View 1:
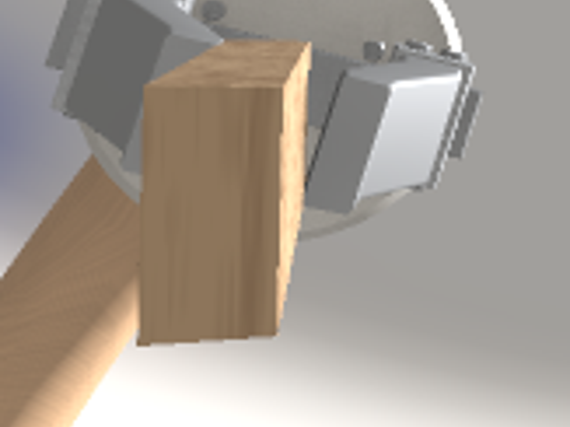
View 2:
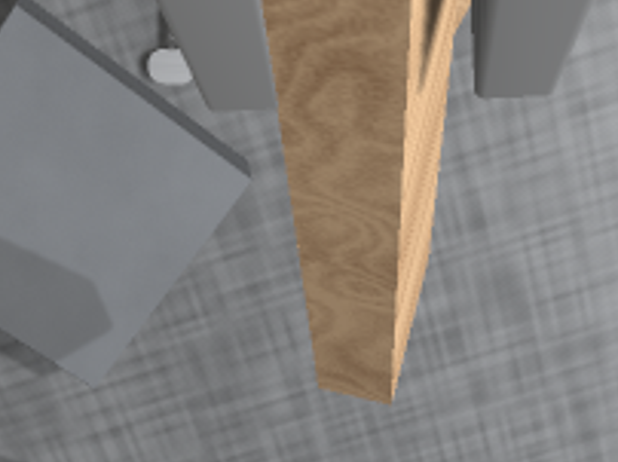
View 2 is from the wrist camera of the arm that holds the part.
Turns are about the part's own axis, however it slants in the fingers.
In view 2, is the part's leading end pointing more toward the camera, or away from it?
away

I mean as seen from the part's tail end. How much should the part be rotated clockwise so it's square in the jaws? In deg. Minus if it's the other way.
-15

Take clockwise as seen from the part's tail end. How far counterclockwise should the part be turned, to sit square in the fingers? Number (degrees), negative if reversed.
15
